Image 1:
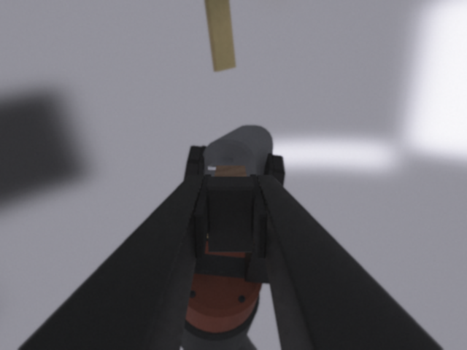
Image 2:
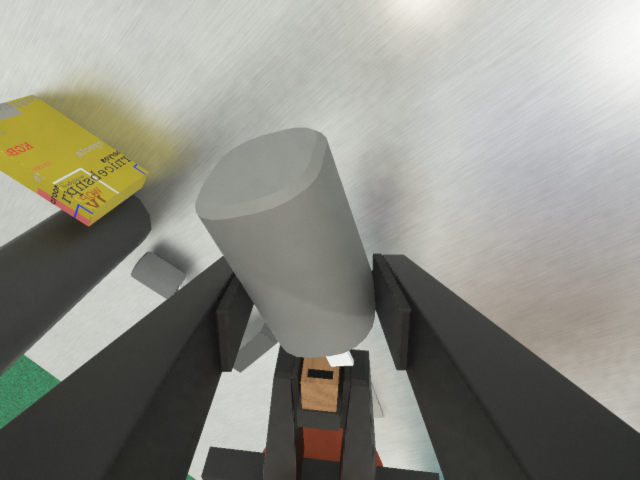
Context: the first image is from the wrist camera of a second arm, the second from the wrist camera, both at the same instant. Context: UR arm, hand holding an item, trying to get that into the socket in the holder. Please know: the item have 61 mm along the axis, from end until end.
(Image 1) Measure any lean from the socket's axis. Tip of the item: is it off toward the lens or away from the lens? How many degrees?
Away from the lens, 2.4°
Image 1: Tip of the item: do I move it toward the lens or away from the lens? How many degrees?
Toward the lens, 2.4°
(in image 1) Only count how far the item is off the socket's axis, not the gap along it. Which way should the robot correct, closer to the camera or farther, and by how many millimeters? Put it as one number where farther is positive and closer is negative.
-1.4 mm
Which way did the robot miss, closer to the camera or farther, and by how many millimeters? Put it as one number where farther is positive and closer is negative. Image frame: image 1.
+1.4 mm
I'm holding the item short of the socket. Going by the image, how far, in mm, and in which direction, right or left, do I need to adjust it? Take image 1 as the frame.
6.3 mm, right
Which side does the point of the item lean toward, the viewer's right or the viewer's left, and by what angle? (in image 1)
The viewer's left, 18.6°
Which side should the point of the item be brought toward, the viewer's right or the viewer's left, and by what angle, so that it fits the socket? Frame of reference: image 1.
The viewer's right, 18.6°
